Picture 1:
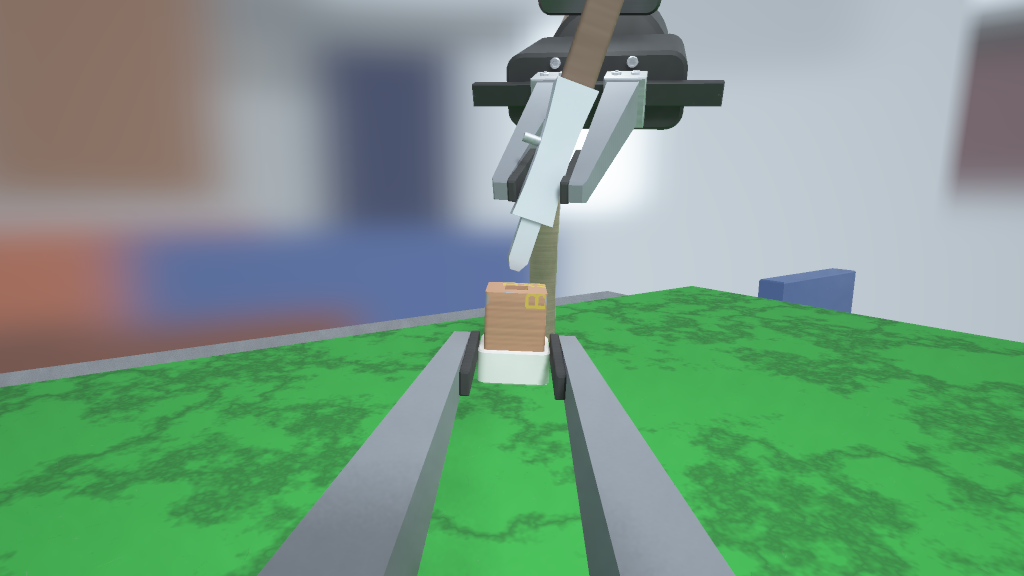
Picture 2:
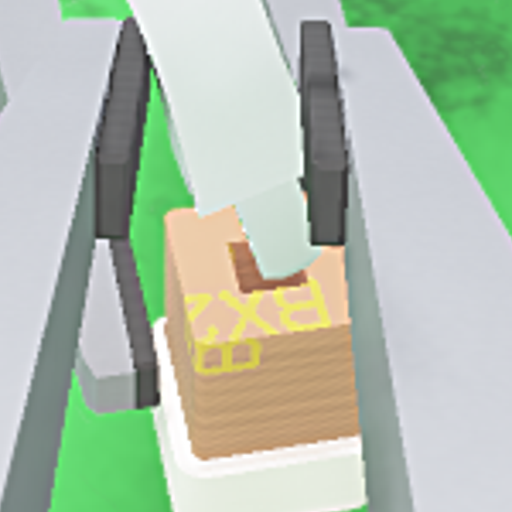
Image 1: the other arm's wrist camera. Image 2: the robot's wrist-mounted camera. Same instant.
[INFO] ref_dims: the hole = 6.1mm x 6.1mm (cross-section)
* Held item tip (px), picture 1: [514, 269]
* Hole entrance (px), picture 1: [516, 287]
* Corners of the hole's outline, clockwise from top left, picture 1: [505, 285], [527, 286], [528, 290], [504, 289]
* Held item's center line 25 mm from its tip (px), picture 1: [543, 181]
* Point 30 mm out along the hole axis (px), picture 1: [521, 173]
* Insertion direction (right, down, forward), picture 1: [-0.04, 0.98, 0.18]
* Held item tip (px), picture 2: [290, 261]
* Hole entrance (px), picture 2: [267, 263]
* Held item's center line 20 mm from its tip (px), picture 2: [234, 109]
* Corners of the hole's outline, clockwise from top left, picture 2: [226, 243], [293, 234], [309, 284], [241, 294]
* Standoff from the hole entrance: 4.3 mm
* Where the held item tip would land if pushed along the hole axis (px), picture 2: [288, 296]
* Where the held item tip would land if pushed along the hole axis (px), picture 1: [513, 285]
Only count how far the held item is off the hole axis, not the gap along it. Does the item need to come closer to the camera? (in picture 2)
No.
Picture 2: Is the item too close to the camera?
Yes.
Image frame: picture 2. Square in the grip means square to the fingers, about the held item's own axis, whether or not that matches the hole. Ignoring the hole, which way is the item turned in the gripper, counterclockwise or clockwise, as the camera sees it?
It's turned counterclockwise in the gripper.
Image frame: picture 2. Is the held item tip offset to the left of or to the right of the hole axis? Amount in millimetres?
Right, 2.0 mm
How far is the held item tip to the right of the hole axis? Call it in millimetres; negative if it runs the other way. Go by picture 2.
2.0
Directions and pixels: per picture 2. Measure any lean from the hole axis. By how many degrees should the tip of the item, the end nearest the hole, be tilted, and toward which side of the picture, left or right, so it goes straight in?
14.9° to the left
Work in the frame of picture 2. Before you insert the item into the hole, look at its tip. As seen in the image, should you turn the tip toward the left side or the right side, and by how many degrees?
The left side, 14.9 degrees
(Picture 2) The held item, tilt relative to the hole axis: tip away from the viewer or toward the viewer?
Away
